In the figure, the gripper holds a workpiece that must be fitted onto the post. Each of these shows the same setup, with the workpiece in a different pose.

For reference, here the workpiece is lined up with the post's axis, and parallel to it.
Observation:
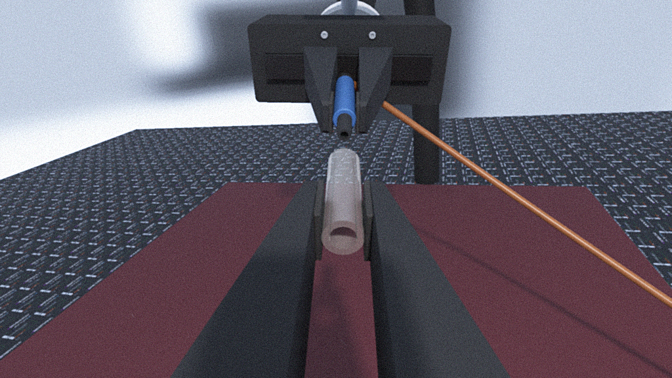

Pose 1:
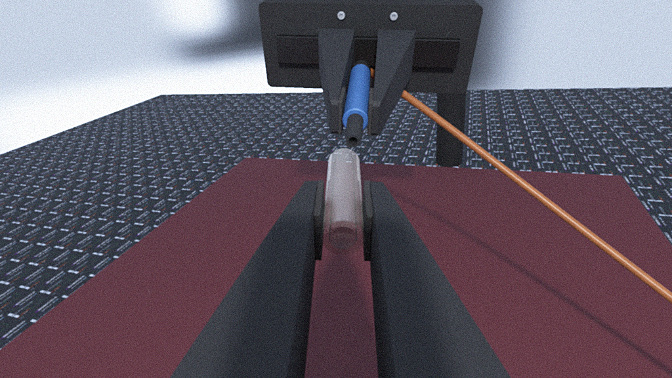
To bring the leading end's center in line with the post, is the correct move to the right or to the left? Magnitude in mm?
right, 3 mm

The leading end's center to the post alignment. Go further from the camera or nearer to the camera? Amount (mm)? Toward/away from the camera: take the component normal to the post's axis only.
nearer, 3 mm

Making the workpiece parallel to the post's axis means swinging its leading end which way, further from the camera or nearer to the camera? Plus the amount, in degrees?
nearer, 5 deg
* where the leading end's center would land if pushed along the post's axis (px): [346, 147]

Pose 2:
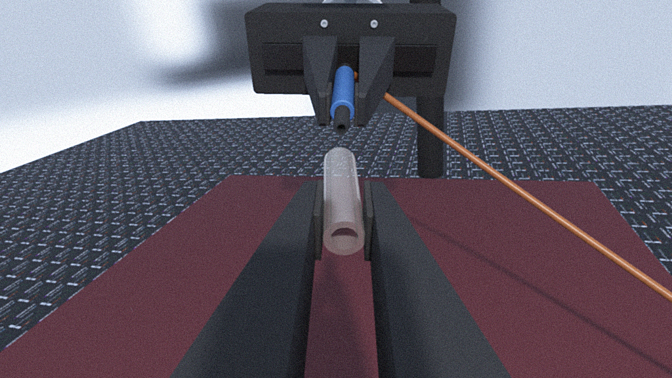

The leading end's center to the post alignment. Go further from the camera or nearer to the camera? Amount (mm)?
nearer, 5 mm

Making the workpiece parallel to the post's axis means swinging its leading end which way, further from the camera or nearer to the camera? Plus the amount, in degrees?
nearer, 1 deg
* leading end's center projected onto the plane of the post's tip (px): [340, 139]

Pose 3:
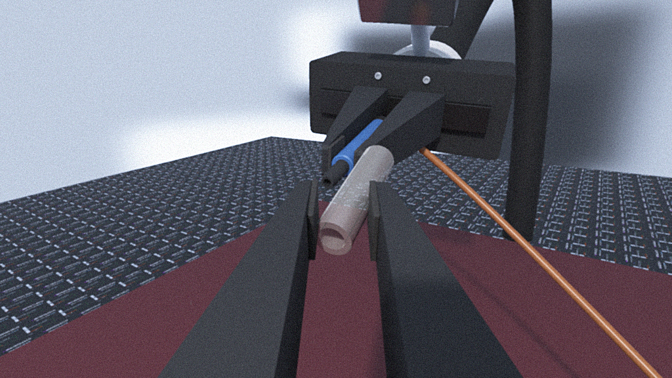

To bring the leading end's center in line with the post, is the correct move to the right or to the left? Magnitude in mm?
left, 24 mm

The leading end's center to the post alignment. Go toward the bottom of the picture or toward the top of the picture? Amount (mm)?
down, 18 mm

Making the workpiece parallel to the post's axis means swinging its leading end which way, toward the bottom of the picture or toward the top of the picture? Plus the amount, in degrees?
down, 8 deg
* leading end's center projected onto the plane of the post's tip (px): [384, 151]

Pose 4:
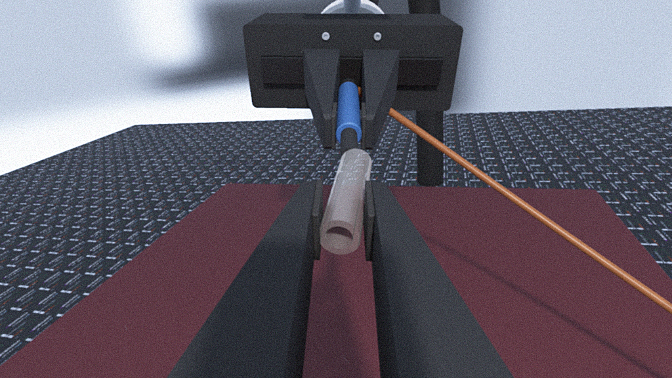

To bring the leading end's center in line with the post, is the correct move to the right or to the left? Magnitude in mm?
left, 3 mm

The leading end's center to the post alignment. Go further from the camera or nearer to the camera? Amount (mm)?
nearer, 1 mm

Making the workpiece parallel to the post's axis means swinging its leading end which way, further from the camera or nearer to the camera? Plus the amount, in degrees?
nearer, 1 deg
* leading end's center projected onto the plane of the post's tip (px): [355, 155]

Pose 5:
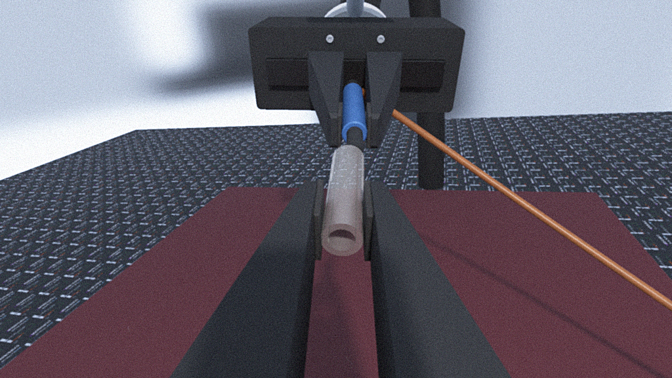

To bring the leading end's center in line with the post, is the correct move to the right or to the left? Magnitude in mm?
right, 3 mm

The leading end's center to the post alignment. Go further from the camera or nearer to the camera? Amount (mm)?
further, 1 mm

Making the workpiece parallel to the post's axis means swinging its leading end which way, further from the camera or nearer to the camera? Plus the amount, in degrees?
further, 3 deg
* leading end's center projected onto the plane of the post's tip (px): [348, 149]

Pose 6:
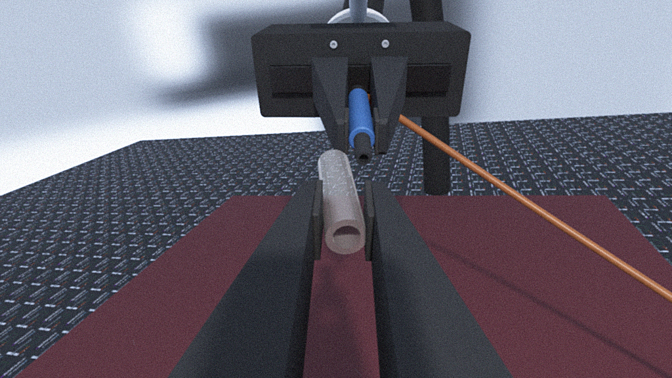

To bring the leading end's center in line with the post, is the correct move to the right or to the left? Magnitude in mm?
right, 12 mm

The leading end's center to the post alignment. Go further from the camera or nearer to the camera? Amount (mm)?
0 mm

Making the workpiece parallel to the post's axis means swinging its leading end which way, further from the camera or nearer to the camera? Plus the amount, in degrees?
0 deg
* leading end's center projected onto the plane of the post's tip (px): [333, 159]

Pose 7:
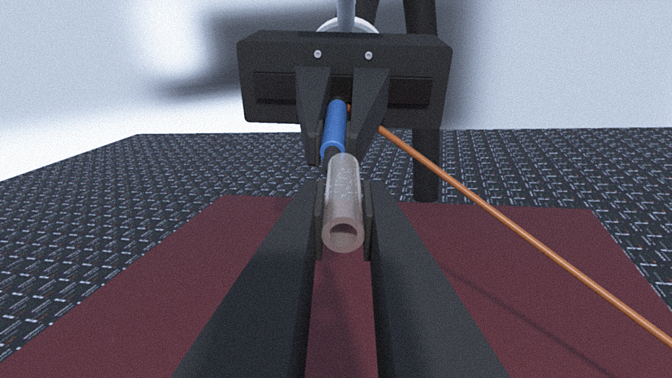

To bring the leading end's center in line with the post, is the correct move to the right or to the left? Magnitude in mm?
left, 5 mm

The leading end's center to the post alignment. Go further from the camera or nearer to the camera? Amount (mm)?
further, 4 mm

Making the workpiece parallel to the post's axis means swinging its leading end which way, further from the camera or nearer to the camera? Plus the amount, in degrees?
nearer, 3 deg
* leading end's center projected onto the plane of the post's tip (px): [343, 163]
